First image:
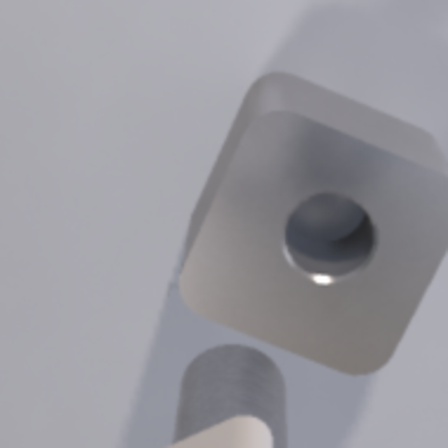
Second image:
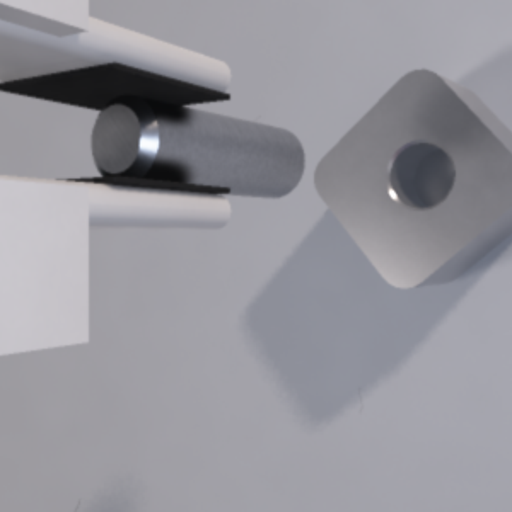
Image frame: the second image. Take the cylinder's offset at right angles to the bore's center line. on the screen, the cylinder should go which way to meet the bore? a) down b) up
b

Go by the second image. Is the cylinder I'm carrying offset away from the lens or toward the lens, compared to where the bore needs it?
It's offset away from the lens.

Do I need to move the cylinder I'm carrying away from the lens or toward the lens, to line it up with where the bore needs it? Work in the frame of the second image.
I need to move it toward the lens.

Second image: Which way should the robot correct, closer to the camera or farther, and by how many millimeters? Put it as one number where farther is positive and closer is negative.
-12.6 mm
